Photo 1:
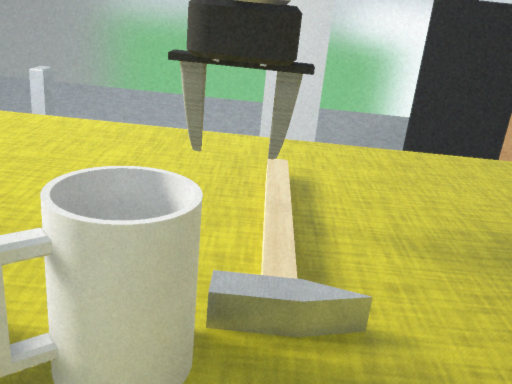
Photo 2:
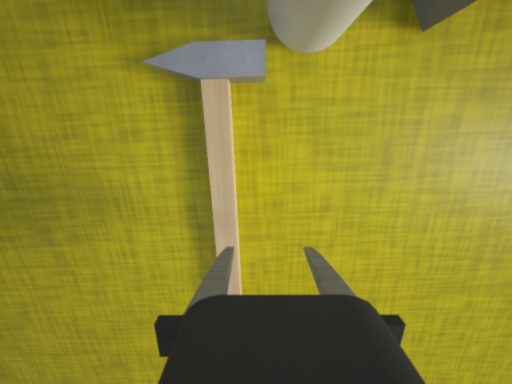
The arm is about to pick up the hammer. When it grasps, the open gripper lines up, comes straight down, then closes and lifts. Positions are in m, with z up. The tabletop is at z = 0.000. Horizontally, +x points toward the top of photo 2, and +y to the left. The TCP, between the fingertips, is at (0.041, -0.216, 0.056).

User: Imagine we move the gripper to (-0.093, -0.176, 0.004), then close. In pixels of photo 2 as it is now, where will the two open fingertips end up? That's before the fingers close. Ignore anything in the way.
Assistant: (208, 322) and (253, 322)

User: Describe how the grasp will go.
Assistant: The fingers miss it, and close on air.

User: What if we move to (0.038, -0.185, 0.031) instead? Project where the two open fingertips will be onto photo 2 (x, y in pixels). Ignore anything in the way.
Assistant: (202, 236) and (262, 235)

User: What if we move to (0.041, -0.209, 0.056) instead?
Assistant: (226, 248) and (294, 248)

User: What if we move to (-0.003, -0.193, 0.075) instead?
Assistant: (203, 312) and (274, 312)

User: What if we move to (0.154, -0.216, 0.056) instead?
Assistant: (229, 91) and (314, 91)

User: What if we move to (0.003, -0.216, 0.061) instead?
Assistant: (235, 291) and (301, 291)

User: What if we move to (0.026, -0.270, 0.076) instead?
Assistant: (306, 281) and (381, 281)

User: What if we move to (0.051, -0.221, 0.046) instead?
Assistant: (240, 230) and (306, 230)
